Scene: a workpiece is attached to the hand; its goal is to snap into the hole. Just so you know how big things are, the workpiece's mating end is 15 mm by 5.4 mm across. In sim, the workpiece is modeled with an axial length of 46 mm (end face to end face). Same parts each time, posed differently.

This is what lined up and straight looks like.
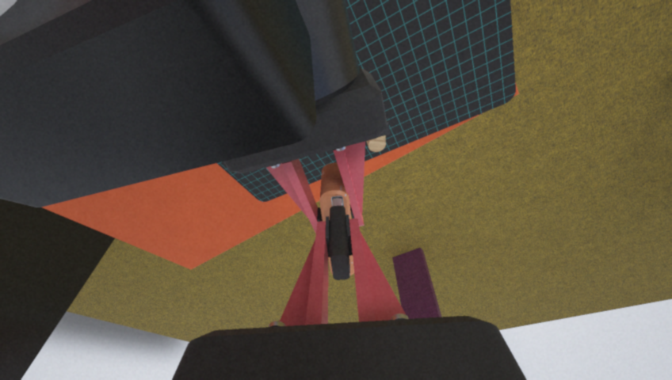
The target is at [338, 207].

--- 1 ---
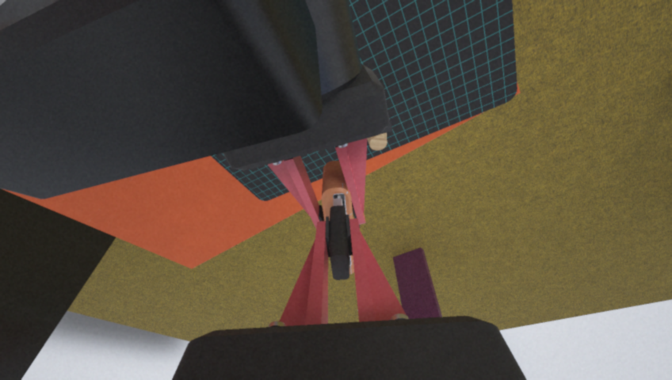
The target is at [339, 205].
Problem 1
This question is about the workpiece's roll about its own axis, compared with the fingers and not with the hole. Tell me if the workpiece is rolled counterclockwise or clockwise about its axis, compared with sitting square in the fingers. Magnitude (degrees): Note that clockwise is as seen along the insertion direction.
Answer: 0.0°

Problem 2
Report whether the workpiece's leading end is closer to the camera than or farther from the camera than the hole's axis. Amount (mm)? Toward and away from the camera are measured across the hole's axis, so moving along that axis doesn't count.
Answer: Farther, 1 mm

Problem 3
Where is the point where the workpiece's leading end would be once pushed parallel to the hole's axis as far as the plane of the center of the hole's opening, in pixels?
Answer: [338, 207]

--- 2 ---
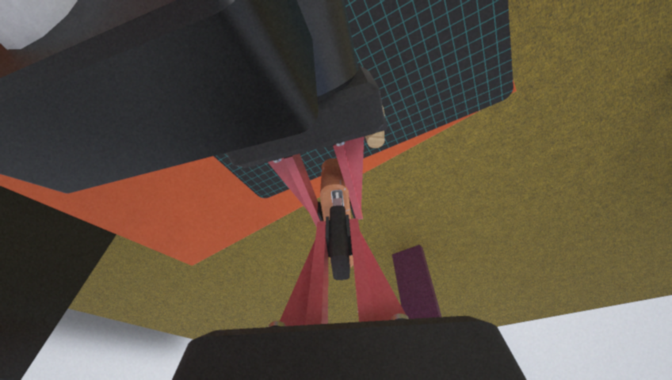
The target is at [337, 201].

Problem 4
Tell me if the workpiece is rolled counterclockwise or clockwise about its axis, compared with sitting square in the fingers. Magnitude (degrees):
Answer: 0.0°

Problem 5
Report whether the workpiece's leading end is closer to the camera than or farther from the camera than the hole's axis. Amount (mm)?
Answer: 0 mm

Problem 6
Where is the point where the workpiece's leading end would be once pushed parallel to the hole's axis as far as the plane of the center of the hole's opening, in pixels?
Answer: [337, 201]

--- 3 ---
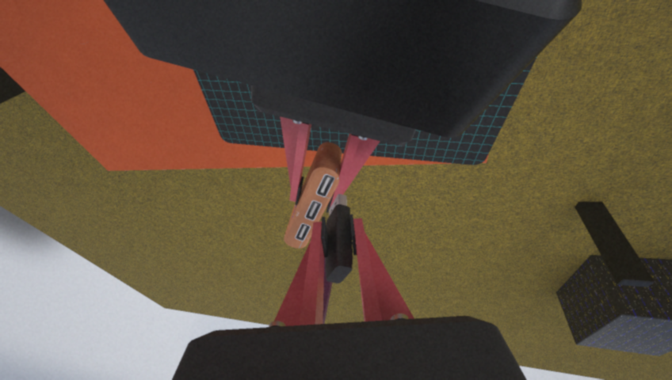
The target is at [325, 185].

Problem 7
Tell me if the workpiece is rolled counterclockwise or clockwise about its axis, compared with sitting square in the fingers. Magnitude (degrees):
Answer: Clockwise, 27.6°

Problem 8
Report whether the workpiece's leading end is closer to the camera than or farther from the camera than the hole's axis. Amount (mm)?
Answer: Farther, 3 mm

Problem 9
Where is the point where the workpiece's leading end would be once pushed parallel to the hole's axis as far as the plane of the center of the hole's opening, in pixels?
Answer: [338, 191]

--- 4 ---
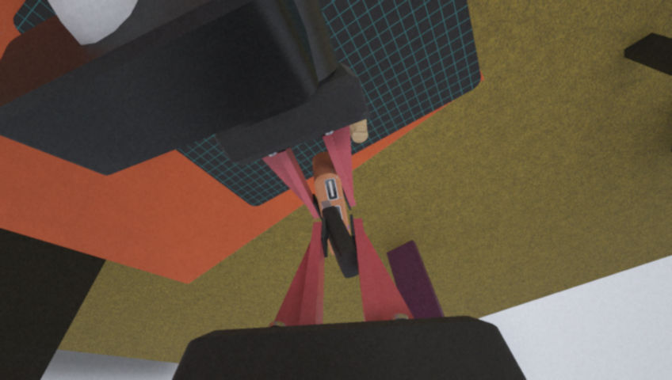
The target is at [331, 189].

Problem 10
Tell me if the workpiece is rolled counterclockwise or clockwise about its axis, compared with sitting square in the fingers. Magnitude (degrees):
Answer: Counterclockwise, 2.3°

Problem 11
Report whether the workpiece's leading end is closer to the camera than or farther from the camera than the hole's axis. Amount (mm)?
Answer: Farther, 1 mm

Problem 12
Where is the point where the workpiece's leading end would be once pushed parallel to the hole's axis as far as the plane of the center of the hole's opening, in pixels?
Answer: [324, 192]

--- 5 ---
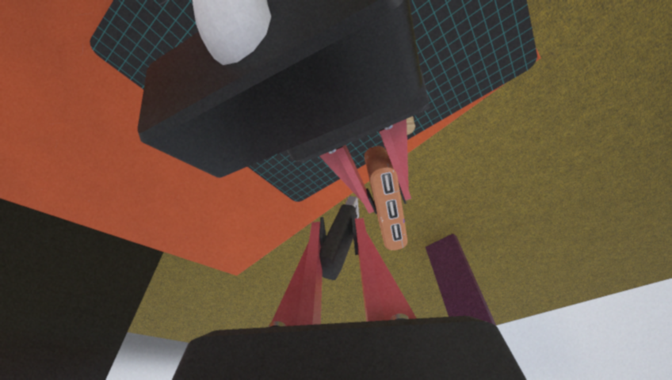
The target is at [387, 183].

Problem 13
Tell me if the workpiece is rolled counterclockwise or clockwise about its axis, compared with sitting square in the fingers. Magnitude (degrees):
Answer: Counterclockwise, 0.8°

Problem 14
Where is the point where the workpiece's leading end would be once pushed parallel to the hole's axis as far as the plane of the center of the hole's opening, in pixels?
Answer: [351, 185]

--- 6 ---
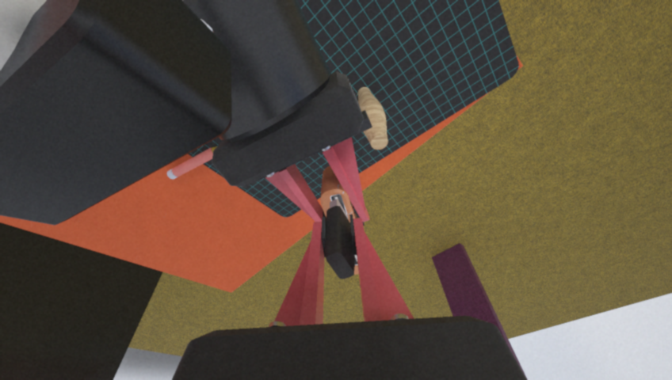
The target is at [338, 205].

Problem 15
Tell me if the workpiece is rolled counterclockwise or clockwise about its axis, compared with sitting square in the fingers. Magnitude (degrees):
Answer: Counterclockwise, 21.9°

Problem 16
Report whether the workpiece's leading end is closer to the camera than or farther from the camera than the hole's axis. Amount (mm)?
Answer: Closer, 2 mm

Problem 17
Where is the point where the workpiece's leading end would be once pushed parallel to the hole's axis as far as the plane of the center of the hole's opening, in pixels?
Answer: [338, 203]

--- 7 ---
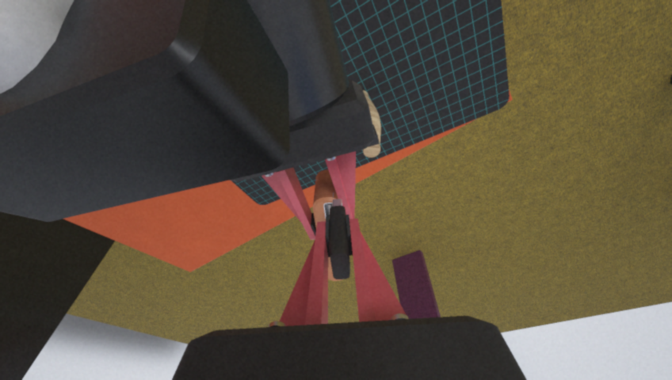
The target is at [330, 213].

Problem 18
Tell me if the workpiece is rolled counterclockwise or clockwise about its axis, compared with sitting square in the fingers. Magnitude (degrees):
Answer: Counterclockwise, 0.8°

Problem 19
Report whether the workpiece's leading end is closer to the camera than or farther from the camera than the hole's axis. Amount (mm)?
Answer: Closer, 6 mm

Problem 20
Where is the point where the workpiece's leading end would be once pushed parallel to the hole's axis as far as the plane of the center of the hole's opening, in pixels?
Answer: [338, 205]
